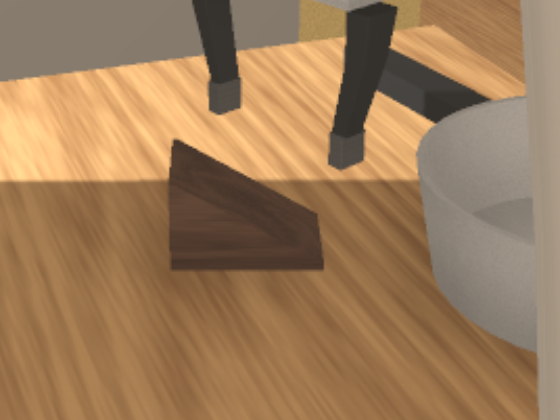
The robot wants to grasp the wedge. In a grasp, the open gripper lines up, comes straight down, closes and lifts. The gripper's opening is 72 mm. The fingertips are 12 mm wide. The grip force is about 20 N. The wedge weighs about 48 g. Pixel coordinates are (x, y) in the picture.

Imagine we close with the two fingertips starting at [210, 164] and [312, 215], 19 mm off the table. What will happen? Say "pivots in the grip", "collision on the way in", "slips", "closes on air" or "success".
slips
